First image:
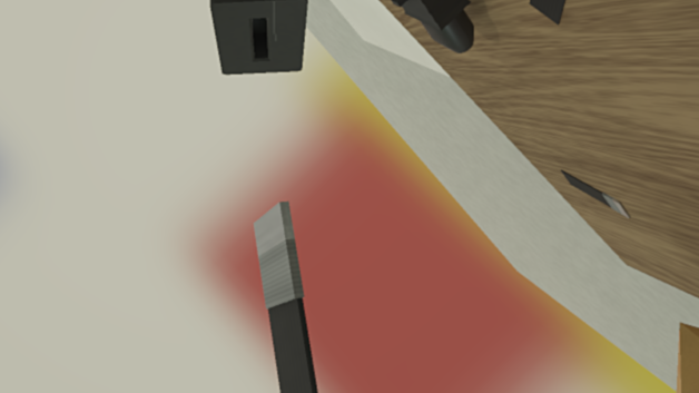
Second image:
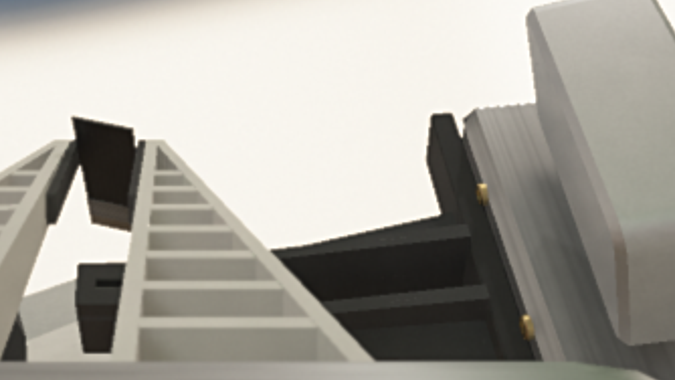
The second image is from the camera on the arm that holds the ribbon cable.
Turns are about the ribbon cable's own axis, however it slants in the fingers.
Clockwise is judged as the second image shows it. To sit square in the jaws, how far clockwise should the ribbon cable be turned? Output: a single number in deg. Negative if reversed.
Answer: -14.8

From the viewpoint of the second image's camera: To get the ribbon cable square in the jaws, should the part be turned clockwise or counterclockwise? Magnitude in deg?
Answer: Counterclockwise, 14.8°
